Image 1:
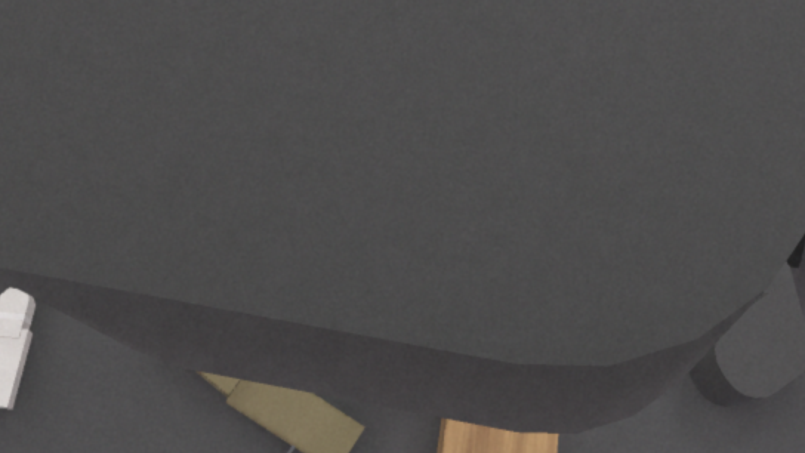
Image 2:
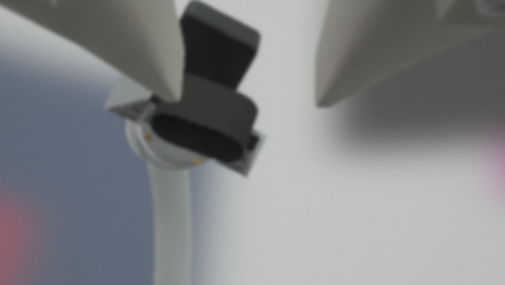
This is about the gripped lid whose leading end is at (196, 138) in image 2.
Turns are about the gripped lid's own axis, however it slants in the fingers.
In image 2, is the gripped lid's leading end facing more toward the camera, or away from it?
Toward

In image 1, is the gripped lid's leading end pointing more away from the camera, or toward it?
Away

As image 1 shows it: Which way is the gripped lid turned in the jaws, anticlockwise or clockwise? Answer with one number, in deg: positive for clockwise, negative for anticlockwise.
13

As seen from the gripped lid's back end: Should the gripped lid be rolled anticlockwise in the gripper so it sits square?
Yes

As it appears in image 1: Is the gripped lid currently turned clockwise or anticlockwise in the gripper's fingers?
Clockwise
